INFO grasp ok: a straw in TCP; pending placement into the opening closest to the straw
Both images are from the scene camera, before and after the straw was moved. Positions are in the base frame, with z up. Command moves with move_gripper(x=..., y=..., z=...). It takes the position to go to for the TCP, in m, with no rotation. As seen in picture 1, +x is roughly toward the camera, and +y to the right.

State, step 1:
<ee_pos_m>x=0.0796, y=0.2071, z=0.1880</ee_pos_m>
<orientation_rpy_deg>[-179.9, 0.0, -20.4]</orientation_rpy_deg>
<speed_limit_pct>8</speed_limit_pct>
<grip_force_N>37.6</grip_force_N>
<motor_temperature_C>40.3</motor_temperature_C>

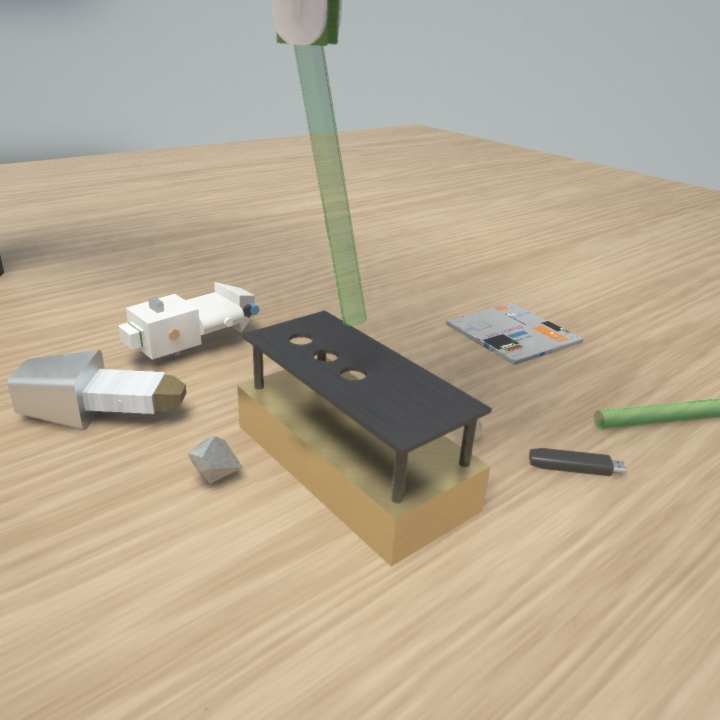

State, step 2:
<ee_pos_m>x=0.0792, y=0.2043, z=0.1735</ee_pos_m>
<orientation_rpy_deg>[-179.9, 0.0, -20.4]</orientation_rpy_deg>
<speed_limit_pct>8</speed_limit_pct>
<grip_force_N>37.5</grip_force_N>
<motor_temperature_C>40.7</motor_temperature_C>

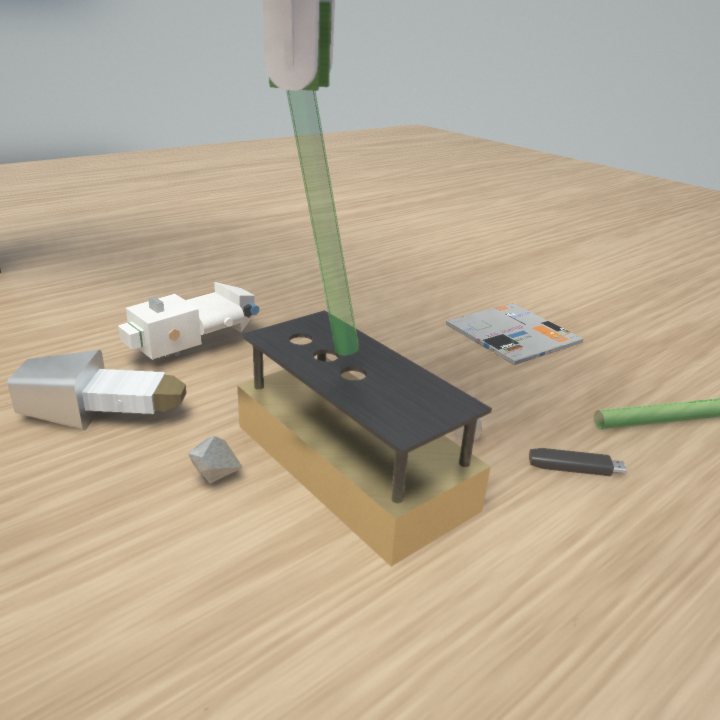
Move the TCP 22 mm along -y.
move_gripper(x=0.0792, y=0.1823, z=0.1735)
